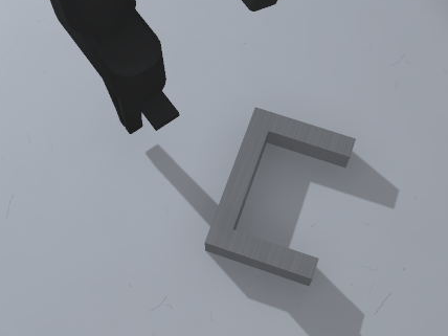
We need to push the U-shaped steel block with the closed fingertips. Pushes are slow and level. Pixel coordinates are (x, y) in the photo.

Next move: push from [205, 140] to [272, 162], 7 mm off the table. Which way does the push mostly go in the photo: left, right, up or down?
right

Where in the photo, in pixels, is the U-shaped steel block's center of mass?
[267, 189]

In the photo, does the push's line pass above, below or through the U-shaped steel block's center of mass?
Above it

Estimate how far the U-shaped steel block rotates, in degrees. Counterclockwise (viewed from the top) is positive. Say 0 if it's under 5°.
-22
